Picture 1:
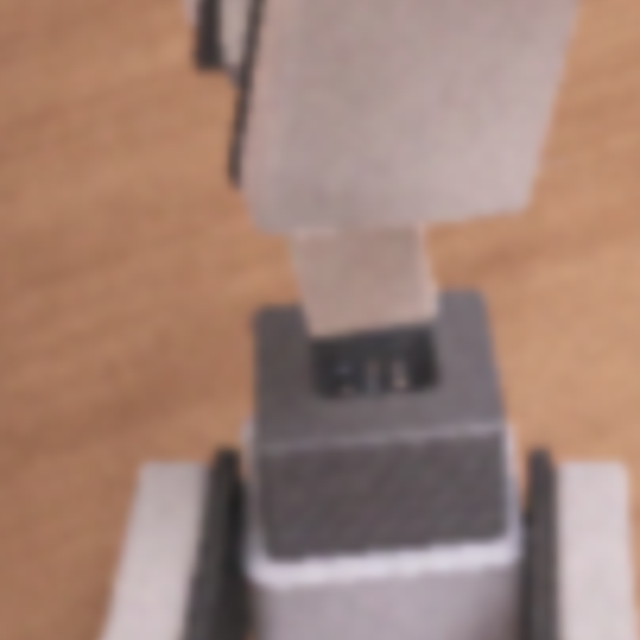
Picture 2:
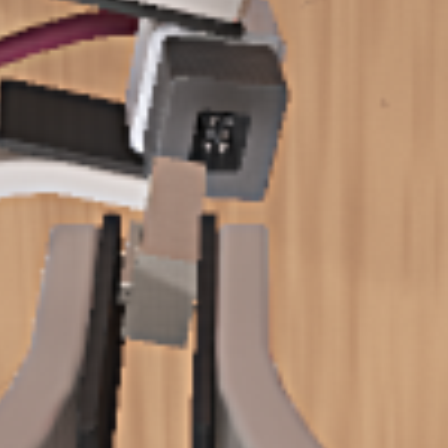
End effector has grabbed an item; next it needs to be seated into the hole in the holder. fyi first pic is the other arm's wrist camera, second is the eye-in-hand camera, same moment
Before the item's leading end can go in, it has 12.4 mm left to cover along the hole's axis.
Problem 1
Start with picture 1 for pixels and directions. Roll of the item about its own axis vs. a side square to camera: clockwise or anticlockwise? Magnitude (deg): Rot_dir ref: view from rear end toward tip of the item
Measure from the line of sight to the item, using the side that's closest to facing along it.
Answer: Clockwise, 6°
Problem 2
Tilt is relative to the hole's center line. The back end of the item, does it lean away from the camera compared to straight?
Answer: No
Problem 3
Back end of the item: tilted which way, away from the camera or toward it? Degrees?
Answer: Toward the camera, 11°
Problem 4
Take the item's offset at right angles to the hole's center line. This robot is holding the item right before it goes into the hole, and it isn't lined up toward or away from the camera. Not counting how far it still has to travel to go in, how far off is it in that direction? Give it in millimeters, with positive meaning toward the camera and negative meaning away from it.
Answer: +7.3 mm
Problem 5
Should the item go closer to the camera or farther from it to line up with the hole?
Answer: Farther
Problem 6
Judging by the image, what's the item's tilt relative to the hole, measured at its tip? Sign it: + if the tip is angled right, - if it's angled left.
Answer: 7°
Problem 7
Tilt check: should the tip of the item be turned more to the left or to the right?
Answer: left
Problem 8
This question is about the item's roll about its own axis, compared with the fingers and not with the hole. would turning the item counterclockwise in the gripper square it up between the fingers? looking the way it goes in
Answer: yes
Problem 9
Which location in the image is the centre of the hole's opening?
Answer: (375, 361)
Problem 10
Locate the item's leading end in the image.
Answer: (370, 292)
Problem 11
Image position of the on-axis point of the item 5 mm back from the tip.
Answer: (359, 243)
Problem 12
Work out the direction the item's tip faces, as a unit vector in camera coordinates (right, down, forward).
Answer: [0.10, 0.75, 0.66]
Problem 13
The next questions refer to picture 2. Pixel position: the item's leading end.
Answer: (175, 190)
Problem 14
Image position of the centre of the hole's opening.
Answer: (219, 142)
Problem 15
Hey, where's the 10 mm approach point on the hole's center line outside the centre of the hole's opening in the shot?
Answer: (229, 186)
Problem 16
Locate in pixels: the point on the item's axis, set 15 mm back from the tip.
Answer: (167, 250)
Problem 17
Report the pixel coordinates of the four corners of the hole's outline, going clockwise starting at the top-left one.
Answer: (198, 109), (252, 114), (239, 173), (186, 169)
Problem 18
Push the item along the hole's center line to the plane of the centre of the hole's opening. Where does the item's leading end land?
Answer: (165, 135)
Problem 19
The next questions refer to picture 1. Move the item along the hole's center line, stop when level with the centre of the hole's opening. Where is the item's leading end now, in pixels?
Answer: (377, 431)
